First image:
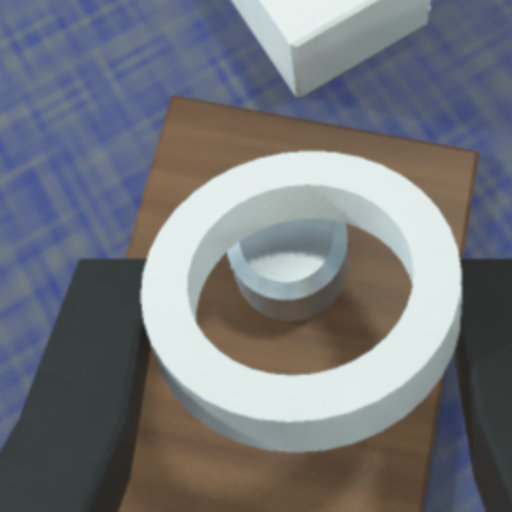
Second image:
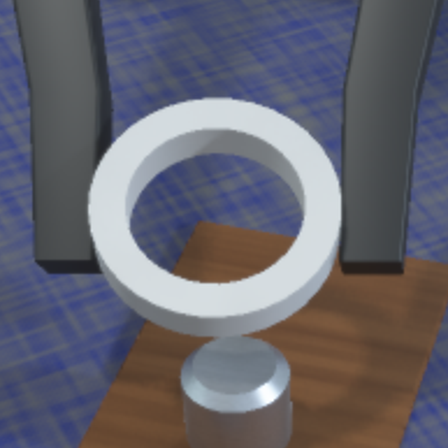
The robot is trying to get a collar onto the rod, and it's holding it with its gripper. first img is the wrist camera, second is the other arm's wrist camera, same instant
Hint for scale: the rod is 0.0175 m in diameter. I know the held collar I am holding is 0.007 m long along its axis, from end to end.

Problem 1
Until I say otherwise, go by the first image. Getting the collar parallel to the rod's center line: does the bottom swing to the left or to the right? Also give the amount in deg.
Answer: 3 degrees left
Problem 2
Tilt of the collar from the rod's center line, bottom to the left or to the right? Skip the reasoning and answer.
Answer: right
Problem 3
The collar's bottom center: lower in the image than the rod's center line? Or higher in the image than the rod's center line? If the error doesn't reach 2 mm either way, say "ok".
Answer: lower
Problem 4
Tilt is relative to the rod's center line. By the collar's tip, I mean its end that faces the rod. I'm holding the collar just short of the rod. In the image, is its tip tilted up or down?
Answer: Down
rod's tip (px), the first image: (285, 234)
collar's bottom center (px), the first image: (305, 307)
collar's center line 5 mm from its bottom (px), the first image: (301, 283)
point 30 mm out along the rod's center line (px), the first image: (272, 162)
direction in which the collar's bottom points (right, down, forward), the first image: [0.10, 0.74, 0.66]
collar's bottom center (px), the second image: (217, 228)
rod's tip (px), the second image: (234, 364)
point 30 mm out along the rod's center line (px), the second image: (224, 215)
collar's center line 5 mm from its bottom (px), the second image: (216, 211)
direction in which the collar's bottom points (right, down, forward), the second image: [-0.03, 0.39, 0.92]
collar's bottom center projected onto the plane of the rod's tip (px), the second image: (222, 304)
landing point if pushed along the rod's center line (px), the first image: (310, 335)
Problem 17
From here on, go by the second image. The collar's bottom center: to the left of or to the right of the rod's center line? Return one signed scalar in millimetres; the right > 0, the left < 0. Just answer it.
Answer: -1.2
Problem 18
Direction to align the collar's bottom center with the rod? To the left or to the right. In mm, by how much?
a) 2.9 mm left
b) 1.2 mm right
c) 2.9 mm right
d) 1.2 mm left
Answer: b
